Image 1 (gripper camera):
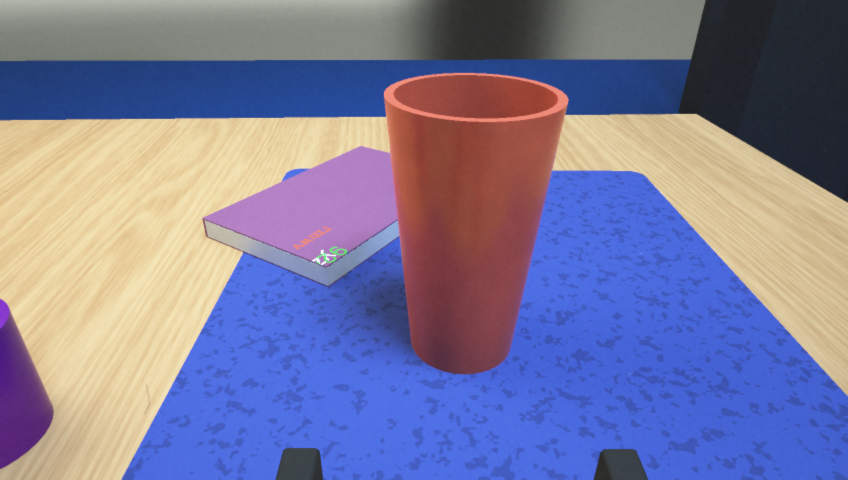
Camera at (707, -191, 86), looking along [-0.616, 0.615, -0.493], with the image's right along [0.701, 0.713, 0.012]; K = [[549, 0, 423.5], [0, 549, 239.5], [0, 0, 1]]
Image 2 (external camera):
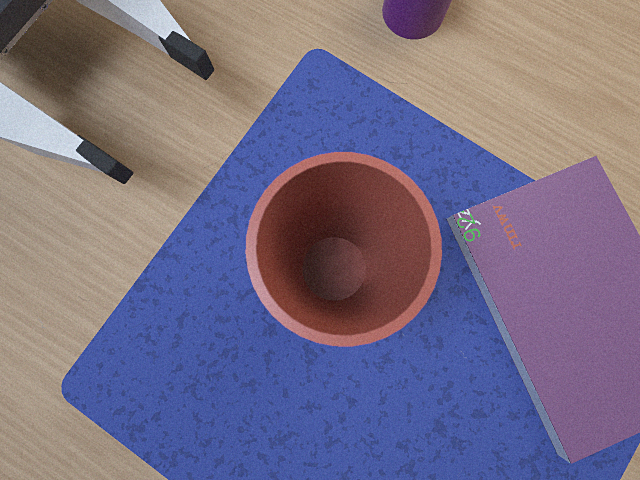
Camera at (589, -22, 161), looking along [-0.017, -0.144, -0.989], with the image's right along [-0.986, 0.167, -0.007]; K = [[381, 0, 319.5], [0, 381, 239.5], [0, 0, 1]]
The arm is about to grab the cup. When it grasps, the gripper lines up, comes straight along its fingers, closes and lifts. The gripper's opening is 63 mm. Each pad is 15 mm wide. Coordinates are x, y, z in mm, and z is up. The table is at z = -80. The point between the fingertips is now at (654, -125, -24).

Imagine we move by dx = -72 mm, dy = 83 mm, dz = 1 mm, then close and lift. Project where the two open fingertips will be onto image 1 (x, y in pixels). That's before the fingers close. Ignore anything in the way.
(387, 238) and (542, 239)

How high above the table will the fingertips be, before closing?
57 mm

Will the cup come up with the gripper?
Yes

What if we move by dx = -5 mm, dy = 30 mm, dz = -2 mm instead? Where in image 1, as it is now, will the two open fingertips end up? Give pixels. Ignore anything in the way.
(405, 400) and (635, 400)

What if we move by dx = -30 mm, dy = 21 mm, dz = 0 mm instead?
(320, 365) and (538, 366)
